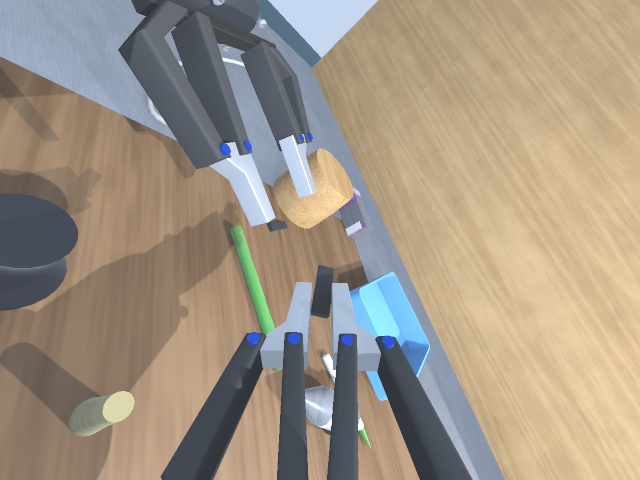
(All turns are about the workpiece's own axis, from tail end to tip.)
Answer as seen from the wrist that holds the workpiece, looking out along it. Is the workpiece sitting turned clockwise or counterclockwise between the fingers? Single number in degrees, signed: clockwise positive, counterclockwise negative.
14
